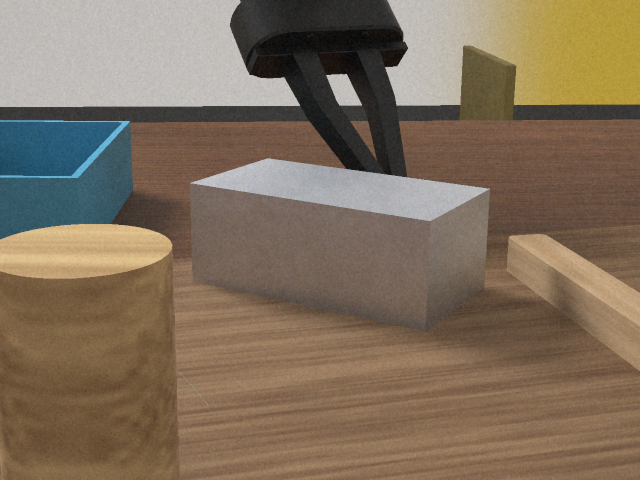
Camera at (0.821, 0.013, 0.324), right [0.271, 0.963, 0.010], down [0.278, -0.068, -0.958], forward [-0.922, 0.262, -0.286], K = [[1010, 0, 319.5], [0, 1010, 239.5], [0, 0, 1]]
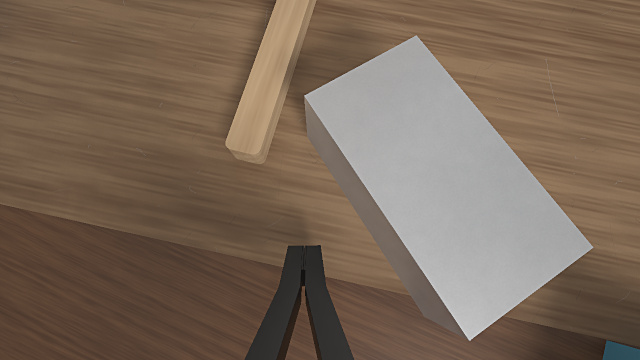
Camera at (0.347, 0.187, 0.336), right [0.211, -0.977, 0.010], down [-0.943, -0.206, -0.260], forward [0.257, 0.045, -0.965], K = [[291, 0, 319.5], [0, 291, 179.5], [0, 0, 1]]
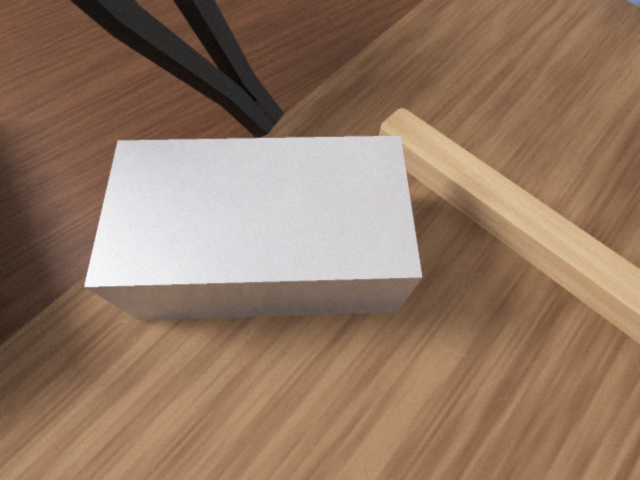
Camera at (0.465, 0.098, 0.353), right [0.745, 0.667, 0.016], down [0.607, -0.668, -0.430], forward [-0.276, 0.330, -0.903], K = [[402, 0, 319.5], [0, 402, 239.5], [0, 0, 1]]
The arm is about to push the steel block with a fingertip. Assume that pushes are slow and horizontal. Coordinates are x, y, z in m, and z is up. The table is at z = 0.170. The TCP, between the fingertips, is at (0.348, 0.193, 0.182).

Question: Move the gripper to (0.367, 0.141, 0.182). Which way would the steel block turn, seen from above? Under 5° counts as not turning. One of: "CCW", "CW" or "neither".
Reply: CCW
